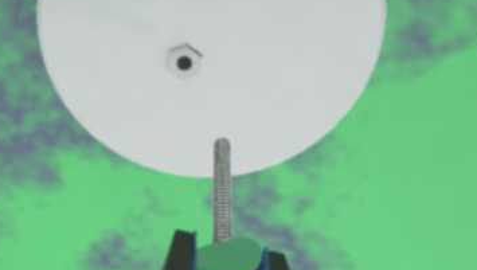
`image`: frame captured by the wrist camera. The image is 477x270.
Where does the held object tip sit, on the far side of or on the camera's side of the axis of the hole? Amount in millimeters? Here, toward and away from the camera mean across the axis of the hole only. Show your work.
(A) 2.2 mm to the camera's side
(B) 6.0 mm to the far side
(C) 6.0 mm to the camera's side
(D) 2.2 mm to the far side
Tip at [222, 143], hole at [184, 63]
Gap along the axis ≈ 39.1 mm
Pushed straight in, it lands at [219, 70]
Its miss has a component of 7.5 px away from the camera
Scale that way ≈ 3.37 px/mm
Offset = 7.5 / 3.37 = 2.2 mm
Final answer: D
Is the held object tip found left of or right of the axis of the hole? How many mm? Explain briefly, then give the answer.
Tip at [222, 143], hole at [184, 63]
Gap along the axis ≈ 39.1 mm
Pushed straight in, it lands at [219, 70]
Its miss has a component of 35.7 px right
Scale that way ≈ 3.66 px/mm
Offset = 35.7 / 3.66 = 9.8 mm
Final answer: right, 9.8 mm
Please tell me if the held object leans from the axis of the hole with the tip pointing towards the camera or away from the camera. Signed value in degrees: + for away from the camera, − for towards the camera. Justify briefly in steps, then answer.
If it were straight, the held object would be seen about 31° from end-on
It's seen about 37° from end-on
Its tail end leans 37 - 31 = 6° away from the camera, so its tip points towards the camera
Final answer: -6
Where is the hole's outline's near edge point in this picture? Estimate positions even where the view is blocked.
[184, 55]
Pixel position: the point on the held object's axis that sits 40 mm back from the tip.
[222, 266]
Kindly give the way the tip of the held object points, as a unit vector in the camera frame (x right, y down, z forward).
[0.07, -0.67, 0.74]
